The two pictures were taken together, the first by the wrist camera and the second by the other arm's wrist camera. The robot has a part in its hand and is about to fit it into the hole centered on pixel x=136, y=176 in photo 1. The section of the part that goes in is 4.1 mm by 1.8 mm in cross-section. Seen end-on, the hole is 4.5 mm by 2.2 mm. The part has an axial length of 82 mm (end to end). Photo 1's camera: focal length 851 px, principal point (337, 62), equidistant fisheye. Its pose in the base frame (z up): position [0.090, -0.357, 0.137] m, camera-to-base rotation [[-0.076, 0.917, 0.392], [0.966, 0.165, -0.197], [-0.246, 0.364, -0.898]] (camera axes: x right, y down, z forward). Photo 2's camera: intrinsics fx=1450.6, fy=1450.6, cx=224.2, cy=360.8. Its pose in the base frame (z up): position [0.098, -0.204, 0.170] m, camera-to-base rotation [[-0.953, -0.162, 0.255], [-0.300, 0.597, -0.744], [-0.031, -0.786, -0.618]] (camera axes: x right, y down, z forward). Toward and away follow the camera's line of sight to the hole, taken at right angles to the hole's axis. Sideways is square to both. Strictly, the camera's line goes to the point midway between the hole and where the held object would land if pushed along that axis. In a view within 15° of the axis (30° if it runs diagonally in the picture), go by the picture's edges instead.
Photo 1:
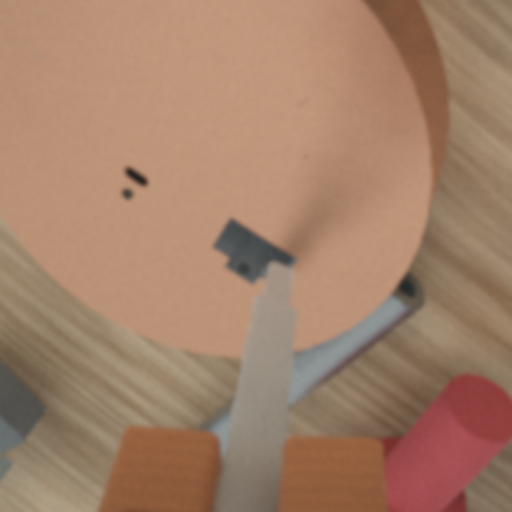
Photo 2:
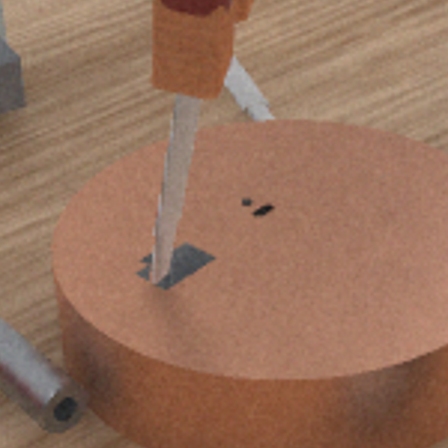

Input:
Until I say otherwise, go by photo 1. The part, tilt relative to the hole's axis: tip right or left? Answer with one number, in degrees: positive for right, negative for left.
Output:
-5

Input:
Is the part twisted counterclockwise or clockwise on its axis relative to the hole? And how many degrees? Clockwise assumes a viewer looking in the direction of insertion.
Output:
Unclear from this view: probably between 11 degrees clockwise and 17 degrees counterclockwise. A closer look or another angle would help.

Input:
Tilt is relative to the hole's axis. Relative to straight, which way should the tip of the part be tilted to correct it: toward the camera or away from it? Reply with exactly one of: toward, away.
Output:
toward

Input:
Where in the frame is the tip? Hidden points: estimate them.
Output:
(280, 269)

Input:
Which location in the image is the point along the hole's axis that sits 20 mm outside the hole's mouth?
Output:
(74, 244)

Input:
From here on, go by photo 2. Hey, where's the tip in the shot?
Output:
(158, 275)

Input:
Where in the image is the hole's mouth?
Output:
(263, 210)

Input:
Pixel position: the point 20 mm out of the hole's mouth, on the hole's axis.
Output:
(261, 108)

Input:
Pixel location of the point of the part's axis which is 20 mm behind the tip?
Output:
(172, 196)

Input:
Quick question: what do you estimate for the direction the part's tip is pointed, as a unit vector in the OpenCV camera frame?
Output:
[-0.14, 0.56, 0.82]

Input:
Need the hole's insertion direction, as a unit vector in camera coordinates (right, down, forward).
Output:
[0.03, 0.79, 0.62]

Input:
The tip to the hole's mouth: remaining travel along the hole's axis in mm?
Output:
1 mm

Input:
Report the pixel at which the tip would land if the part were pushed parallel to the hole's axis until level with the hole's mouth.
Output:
(159, 280)

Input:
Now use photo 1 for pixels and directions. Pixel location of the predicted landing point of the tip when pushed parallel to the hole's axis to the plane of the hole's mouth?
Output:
(282, 266)

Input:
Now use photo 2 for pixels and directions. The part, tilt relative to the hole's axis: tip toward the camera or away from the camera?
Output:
away

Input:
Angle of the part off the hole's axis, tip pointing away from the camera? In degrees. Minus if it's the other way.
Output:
18
